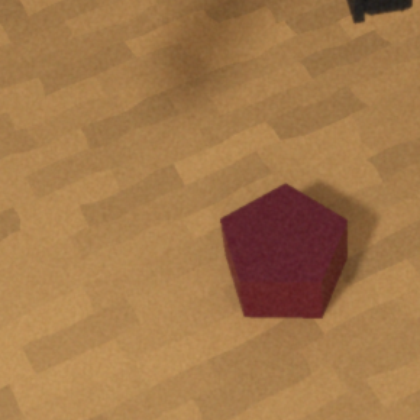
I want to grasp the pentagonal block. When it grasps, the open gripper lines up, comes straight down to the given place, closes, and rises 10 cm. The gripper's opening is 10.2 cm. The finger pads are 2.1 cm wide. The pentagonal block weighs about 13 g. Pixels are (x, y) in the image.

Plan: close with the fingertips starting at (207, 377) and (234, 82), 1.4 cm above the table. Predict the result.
It's held firmly, and lifts cleanly.
